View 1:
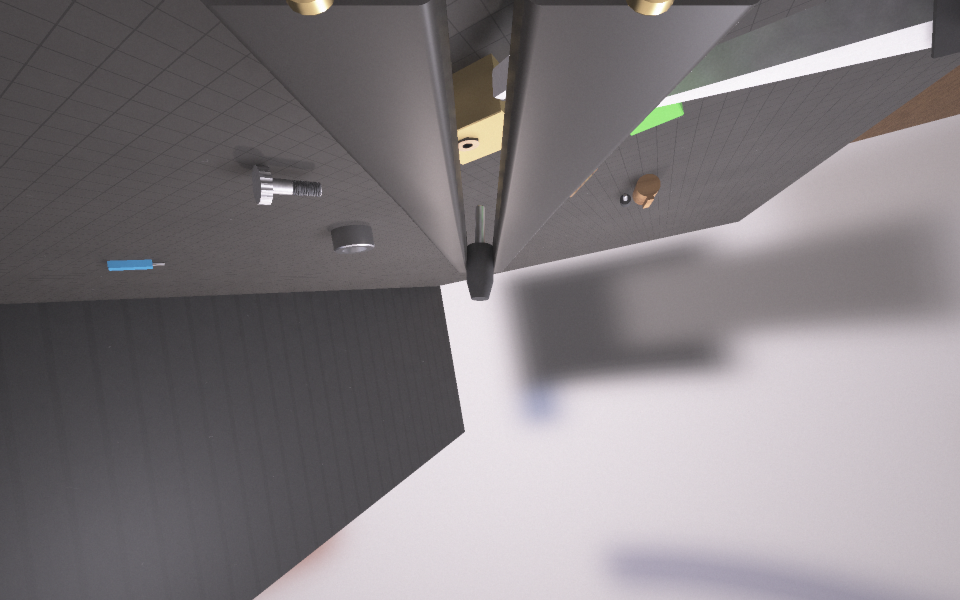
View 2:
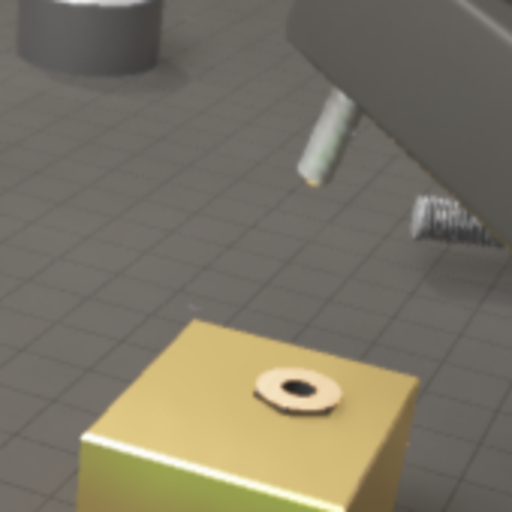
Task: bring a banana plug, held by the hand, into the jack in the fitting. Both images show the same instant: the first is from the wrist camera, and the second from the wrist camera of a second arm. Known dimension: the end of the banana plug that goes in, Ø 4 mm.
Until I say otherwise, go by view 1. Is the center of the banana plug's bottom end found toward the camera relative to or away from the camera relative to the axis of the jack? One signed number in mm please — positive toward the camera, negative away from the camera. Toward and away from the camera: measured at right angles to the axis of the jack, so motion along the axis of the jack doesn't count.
-2

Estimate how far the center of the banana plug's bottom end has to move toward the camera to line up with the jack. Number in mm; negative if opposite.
+2

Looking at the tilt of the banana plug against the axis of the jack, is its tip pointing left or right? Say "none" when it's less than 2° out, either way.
right

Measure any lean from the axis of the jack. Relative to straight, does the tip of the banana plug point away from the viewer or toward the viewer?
away

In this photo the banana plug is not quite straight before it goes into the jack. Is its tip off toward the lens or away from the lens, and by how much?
Away from the lens, 12°

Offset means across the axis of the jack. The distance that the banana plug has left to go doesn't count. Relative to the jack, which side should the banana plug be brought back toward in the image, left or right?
Left

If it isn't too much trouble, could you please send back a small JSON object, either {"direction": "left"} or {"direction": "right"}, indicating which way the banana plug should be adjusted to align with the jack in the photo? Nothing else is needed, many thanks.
{"direction": "left"}

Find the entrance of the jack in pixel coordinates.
(467, 145)

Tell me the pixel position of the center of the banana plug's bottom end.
(480, 206)

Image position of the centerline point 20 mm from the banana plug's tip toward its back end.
(480, 251)

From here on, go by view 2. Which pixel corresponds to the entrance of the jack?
(298, 388)

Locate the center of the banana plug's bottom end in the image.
(312, 179)

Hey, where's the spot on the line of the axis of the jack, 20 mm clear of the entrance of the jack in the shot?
(324, 228)

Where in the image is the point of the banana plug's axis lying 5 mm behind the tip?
(331, 138)

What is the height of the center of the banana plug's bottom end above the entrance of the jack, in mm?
25

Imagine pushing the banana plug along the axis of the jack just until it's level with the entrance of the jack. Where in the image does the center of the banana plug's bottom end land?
(280, 382)

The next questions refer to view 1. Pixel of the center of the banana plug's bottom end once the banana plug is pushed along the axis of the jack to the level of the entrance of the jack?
(469, 147)
